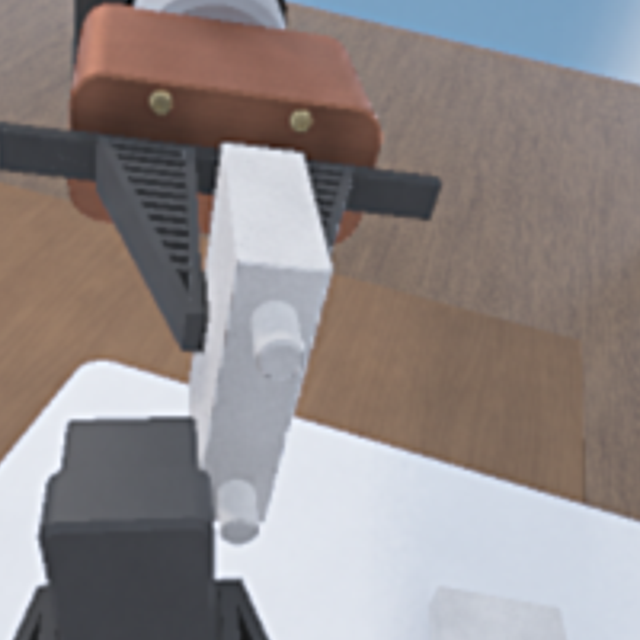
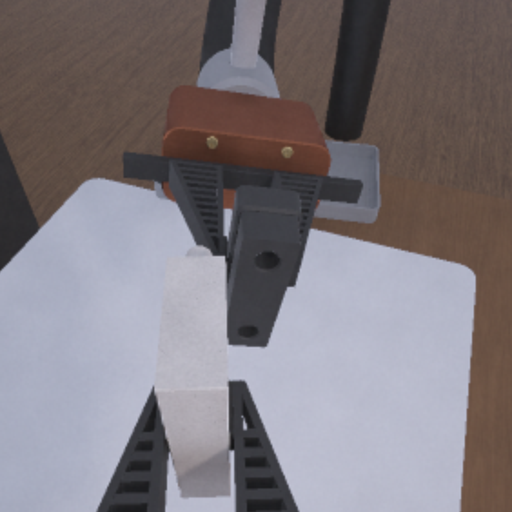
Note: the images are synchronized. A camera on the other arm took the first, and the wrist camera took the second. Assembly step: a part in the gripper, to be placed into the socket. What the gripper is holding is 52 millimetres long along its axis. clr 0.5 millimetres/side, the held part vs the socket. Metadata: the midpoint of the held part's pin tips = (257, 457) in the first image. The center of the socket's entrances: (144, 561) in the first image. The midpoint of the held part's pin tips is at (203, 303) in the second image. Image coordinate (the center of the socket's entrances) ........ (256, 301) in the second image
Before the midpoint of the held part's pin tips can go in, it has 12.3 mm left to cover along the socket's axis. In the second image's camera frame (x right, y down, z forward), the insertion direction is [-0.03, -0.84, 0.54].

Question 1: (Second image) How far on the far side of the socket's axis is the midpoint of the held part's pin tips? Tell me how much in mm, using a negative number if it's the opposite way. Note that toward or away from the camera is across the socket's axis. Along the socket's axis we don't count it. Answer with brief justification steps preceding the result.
The second image: leading end at (203, 303), socket at (256, 301)
The first image: leading end at (257, 457), socket at (144, 561)
Let g be the gap along the axis, d the offset away from the second image's camera, and s the offset to the right in the second image
s ≈ -17.7 mm
In the second image it looks -0.1 mm out along the axis: 0.77 g + 0.64 d + 0.04 s = -0.1
In the first image it looks 17.7 mm out along the axis: 0.71 g - 0.7 d + 0.04 s = 17.7
Solving: g = 12.3 mm, d = -13.8 mm
Final answer: -13.8
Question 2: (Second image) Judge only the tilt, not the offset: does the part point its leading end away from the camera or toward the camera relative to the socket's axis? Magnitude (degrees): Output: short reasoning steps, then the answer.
Leading end at (203, 303)
50 mm back along its center line: (200, 447)
If it were straight, that would be at (199, 455)
The difference has a component of 6.6 px toward the camera
At about 1.49 px/mm, that's 6.6 / 1.49 = 4.4 mm
Its rear end leans asin(4.4 / 50) = 5° that way, so its leading end points away from the camera
Final answer: away, 5°
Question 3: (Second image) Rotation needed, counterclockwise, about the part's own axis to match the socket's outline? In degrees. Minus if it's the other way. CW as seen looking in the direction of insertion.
-8
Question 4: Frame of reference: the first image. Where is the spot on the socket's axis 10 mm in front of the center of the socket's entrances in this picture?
(144, 520)
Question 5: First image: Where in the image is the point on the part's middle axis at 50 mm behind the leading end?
(238, 291)
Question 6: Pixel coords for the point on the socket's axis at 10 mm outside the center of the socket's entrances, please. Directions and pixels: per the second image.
(257, 323)
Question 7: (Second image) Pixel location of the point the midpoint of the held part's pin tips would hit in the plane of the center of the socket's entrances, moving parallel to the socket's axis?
(204, 274)
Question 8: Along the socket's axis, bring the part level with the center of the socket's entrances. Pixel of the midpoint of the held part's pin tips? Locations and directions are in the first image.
(264, 506)
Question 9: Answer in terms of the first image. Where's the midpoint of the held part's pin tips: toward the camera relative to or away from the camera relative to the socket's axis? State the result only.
toward
